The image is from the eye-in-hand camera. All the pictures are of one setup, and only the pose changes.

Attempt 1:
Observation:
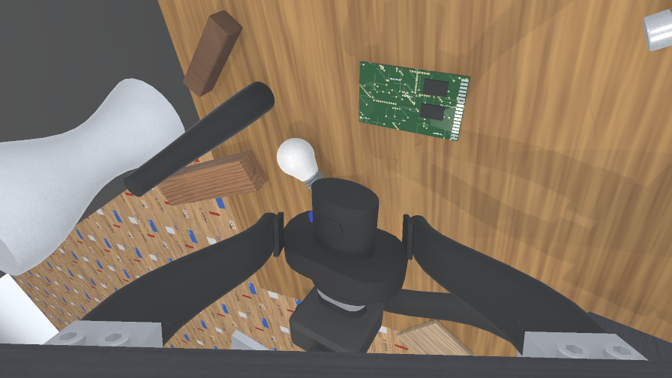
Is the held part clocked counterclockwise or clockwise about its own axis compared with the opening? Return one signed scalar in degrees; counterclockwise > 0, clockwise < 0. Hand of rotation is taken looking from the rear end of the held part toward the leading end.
0

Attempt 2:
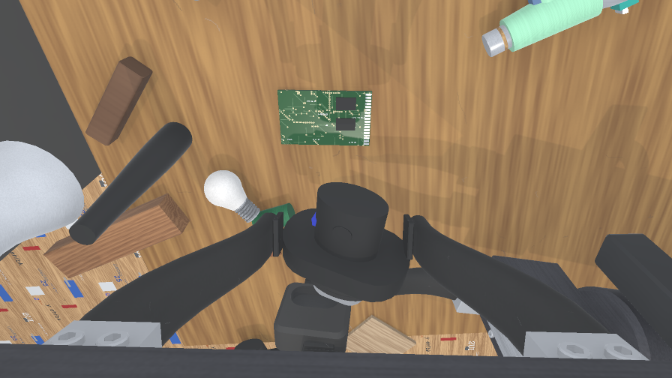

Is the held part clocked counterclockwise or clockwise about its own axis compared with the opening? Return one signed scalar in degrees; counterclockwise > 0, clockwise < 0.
-13

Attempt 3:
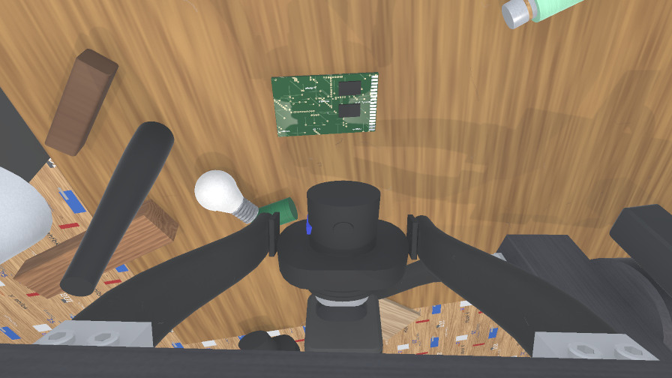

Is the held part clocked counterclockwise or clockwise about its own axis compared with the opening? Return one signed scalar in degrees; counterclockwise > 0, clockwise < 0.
0

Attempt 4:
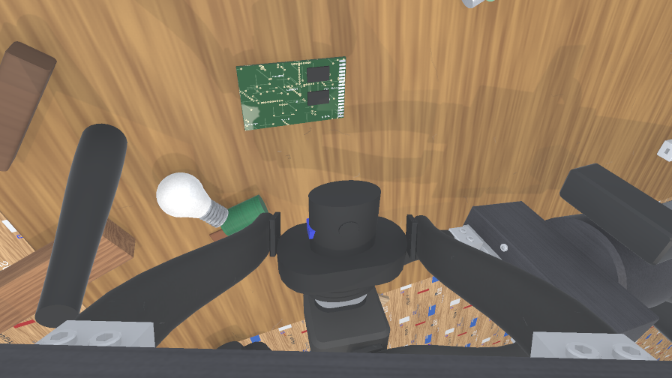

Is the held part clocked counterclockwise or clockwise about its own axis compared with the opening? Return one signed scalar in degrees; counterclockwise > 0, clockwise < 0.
0

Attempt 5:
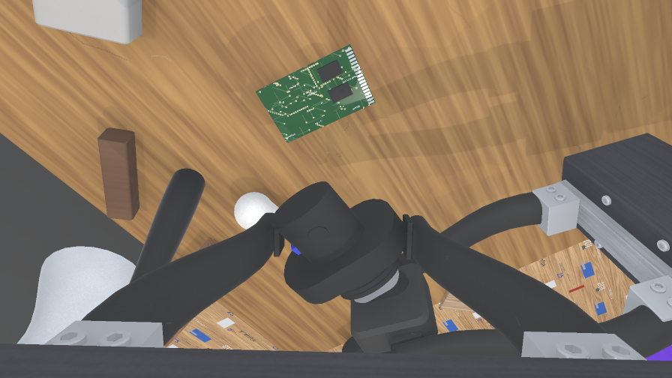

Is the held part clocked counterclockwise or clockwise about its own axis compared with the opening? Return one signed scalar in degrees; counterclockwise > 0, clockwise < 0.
10

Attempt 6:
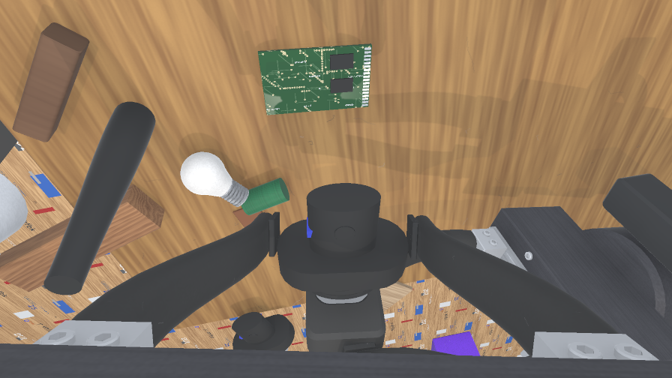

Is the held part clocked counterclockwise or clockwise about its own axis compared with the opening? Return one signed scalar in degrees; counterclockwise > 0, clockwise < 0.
0

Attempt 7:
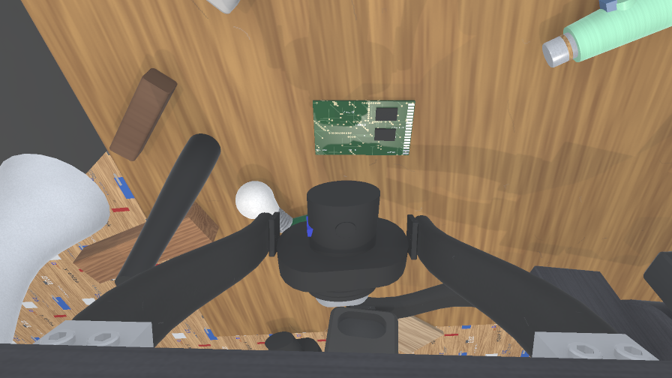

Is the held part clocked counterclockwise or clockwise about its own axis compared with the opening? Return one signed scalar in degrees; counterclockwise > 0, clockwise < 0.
13

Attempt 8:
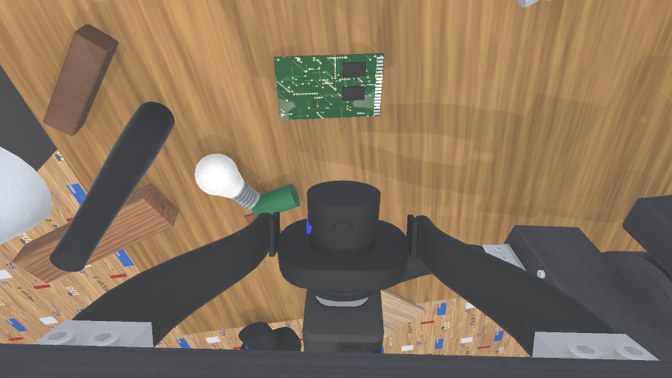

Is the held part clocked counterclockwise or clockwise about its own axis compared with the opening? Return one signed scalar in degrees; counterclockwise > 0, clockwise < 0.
0
